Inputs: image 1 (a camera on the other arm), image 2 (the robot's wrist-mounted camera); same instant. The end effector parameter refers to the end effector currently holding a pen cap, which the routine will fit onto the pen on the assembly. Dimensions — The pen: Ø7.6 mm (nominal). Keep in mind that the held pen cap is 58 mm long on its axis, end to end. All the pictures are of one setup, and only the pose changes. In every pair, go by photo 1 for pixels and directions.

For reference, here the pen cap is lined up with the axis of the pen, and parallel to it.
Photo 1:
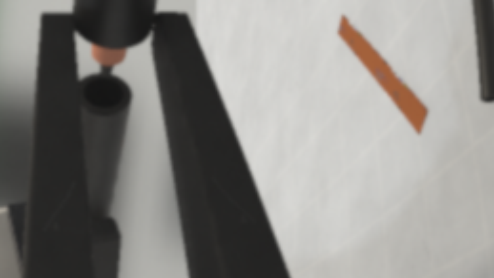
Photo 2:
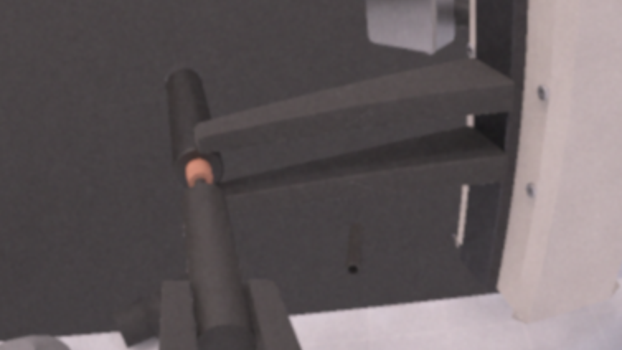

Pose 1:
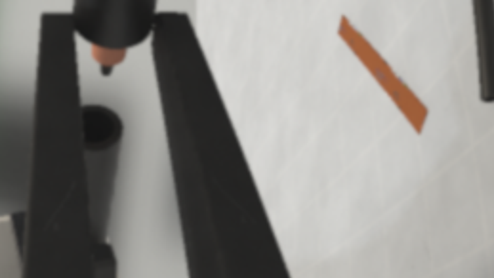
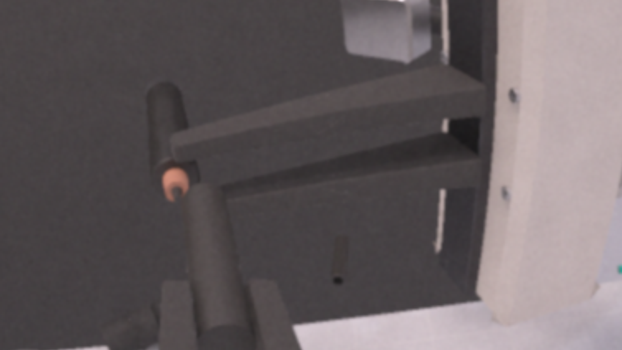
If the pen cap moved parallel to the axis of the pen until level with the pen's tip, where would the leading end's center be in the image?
(97, 98)

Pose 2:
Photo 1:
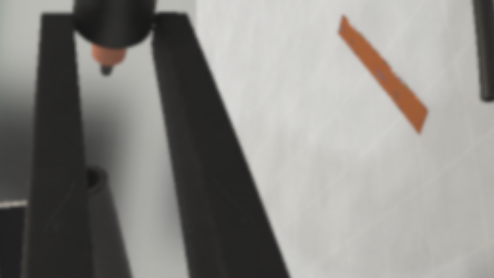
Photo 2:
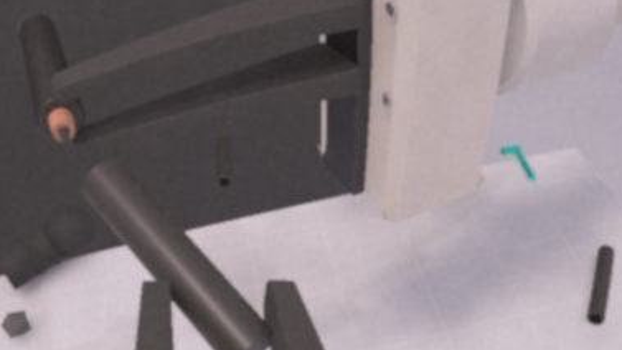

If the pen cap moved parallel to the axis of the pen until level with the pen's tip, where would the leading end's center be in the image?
(91, 95)

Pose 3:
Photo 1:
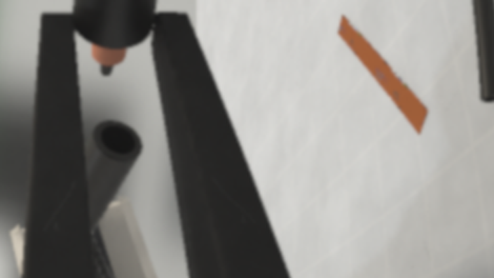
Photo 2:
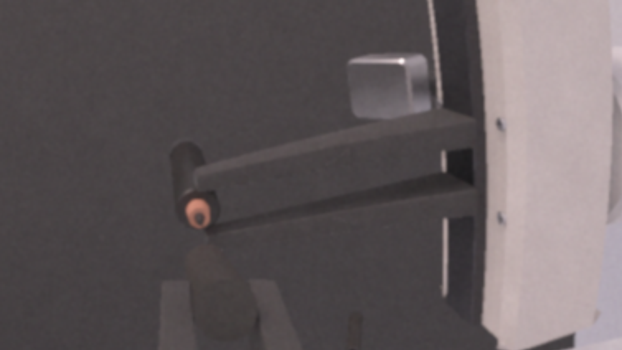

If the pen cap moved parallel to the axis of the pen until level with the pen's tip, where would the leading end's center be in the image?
(129, 69)

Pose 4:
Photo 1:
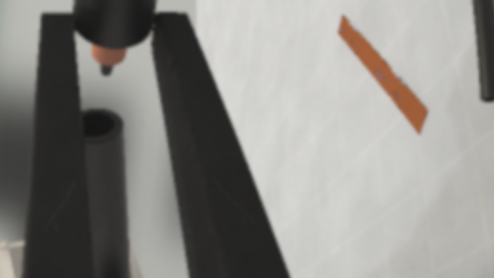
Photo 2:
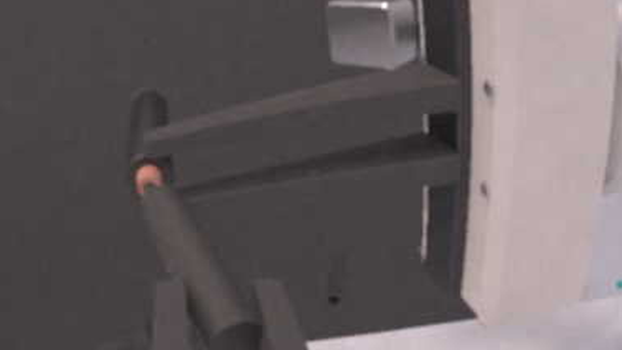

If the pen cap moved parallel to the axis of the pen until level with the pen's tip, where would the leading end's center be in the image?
(99, 85)
